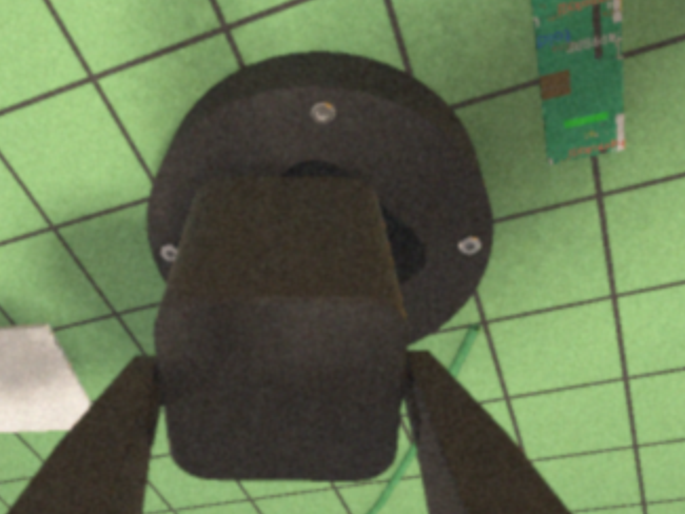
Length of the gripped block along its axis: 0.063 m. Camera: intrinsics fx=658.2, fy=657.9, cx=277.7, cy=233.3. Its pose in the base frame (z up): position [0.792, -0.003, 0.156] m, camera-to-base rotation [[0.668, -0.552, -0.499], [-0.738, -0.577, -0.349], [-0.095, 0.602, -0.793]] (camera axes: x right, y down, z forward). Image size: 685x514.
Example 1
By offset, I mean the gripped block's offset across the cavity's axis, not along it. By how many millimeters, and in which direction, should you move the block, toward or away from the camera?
11 mm away from the camera
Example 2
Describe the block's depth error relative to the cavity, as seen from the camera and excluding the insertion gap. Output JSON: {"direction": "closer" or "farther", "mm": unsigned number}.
{"direction": "closer", "mm": 11}
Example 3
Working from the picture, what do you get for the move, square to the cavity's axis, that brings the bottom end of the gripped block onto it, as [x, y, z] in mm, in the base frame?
[-2.8, -14.5, 0.0]
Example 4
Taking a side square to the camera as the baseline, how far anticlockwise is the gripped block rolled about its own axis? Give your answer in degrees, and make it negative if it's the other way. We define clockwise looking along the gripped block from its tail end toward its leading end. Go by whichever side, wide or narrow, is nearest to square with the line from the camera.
2
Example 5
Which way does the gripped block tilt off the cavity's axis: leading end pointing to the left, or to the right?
left
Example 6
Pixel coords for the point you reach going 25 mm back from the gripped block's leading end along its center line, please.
(284, 303)
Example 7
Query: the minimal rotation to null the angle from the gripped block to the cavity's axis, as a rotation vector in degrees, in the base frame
[3, -9, 0]
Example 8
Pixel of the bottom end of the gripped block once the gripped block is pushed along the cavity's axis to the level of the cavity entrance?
(290, 225)
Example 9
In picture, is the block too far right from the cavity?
No
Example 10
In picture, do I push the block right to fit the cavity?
Yes
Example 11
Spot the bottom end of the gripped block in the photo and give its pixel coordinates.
(286, 257)
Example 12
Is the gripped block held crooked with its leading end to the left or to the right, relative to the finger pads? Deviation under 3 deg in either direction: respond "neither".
neither
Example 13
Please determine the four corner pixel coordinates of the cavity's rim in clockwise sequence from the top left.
(194, 251), (313, 144), (443, 256), (317, 341)
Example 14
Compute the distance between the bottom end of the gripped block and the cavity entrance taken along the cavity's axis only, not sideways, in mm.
17 mm
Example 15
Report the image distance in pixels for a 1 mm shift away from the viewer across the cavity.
2.3
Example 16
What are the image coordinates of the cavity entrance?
(316, 254)
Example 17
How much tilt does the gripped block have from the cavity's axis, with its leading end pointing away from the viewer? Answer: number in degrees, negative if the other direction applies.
9
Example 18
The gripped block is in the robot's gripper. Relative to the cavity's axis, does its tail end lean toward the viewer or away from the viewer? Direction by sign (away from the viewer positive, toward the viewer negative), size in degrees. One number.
-9
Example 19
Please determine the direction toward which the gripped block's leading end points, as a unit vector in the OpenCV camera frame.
[0.03, -0.48, 0.88]
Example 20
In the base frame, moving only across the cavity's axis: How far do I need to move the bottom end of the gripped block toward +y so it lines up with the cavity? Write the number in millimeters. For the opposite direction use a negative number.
-14
